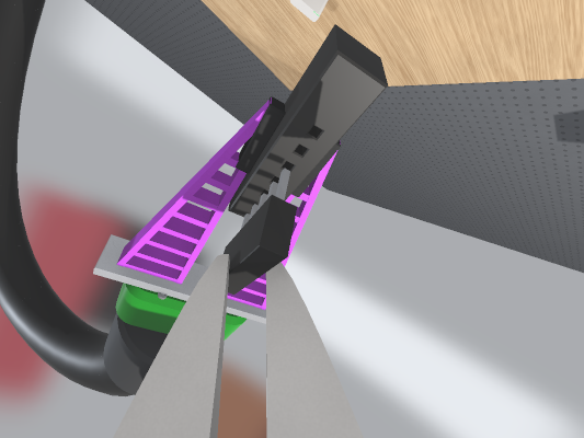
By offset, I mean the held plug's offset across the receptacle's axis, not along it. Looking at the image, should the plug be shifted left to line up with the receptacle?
No

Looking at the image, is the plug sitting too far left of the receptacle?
Yes

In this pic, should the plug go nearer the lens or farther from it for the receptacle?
Nearer

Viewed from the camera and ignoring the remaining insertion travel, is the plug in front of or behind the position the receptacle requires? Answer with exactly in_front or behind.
behind

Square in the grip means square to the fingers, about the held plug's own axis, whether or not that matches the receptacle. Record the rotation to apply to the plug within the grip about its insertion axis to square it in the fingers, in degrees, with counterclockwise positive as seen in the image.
+27°

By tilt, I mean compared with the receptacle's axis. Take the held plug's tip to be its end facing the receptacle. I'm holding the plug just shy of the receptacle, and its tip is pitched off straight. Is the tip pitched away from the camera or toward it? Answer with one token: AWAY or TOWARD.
TOWARD

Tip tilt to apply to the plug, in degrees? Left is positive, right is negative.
+6°

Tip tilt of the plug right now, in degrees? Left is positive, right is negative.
-6°

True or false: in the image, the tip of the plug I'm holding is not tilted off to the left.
True
